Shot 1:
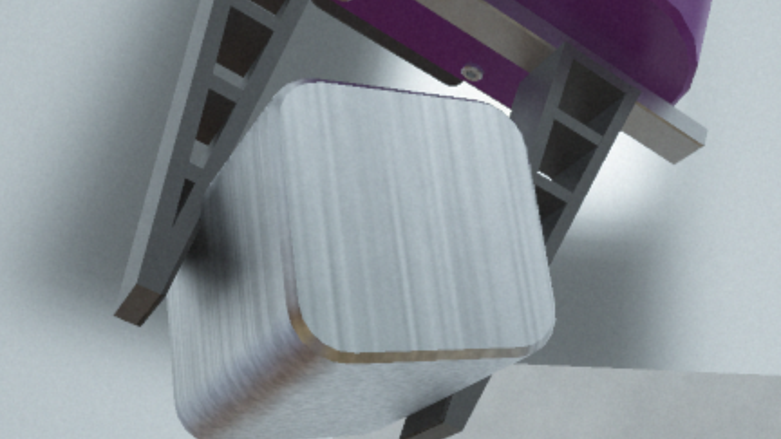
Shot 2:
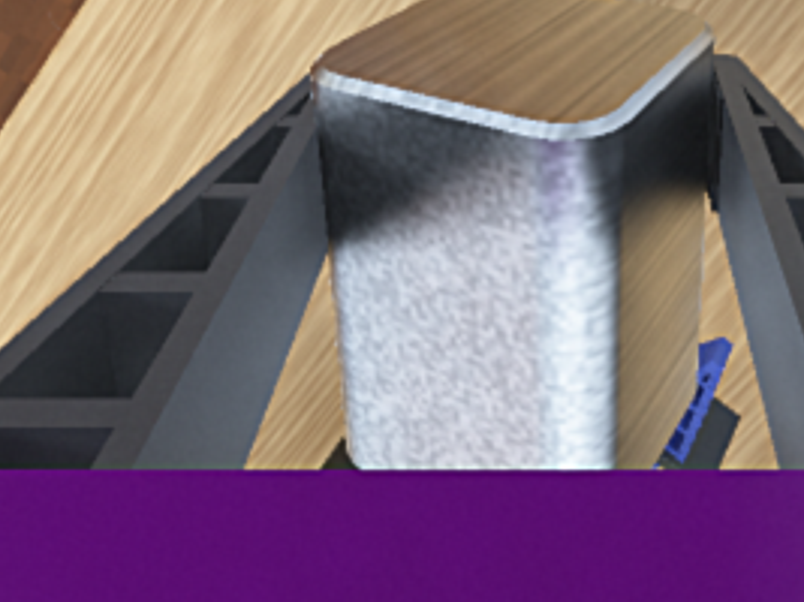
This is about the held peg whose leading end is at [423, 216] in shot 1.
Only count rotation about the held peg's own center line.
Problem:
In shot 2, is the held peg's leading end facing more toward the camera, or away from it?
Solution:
away

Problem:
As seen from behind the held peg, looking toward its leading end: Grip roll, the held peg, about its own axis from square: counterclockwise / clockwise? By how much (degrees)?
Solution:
27° clockwise

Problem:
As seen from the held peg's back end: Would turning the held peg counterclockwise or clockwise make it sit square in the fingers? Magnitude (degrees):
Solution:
27° counterclockwise
